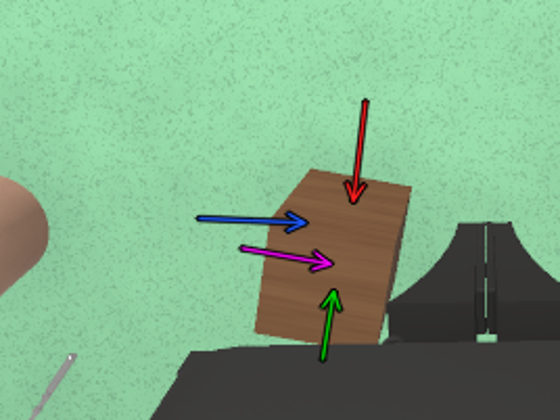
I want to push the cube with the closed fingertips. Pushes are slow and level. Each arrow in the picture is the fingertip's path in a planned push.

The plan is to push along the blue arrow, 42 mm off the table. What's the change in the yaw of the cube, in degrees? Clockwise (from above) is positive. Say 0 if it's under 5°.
23
